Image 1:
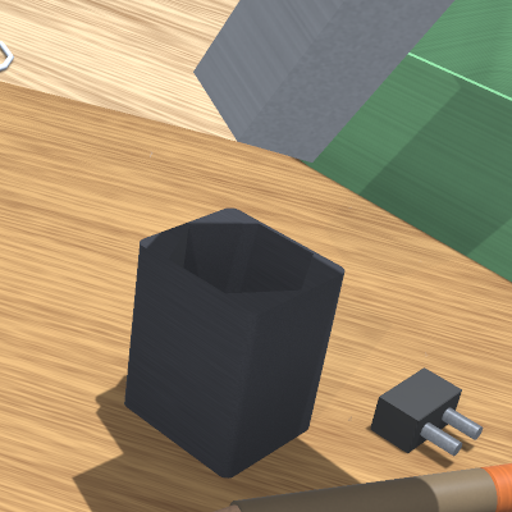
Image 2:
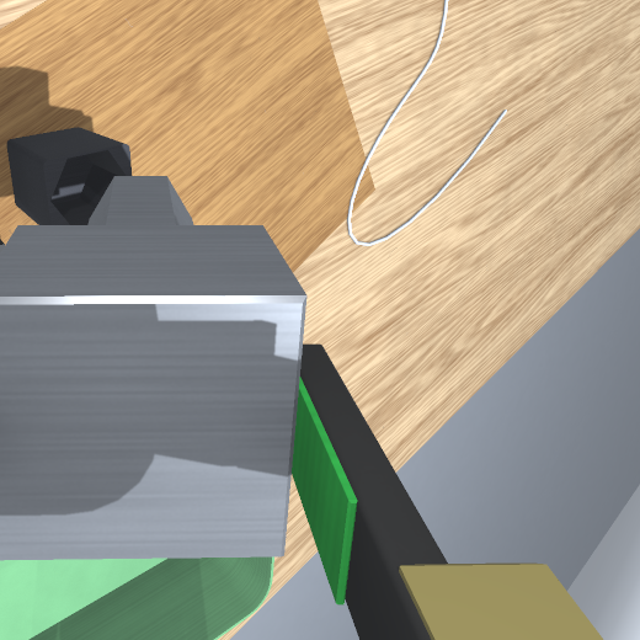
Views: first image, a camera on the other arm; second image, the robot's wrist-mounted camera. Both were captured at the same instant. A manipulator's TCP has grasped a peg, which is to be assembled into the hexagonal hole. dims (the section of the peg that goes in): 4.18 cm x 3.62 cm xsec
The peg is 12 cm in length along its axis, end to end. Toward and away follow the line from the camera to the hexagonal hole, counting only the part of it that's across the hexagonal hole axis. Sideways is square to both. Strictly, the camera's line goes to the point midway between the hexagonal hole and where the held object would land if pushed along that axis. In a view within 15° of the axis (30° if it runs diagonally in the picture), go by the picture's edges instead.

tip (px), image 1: (268,95)
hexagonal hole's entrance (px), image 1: (242,256)
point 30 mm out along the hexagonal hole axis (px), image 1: (259,155)
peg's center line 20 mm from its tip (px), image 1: (310,40)
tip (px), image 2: (140,218)
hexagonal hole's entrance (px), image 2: (91,190)
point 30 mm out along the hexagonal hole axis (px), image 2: (121,207)
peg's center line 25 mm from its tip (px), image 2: (140,242)
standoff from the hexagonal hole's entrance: 46 mm
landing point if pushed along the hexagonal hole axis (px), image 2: (91,190)
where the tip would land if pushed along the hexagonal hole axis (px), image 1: (242,256)
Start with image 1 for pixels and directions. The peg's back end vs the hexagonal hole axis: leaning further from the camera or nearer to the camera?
nearer
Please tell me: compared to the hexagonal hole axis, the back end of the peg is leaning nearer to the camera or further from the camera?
nearer
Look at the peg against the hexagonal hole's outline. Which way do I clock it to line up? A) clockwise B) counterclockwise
B
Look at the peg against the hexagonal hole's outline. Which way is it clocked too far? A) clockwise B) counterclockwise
A
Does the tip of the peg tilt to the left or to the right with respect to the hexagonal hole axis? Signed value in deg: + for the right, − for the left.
-22
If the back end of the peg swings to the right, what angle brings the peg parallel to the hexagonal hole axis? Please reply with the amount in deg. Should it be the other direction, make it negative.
-22
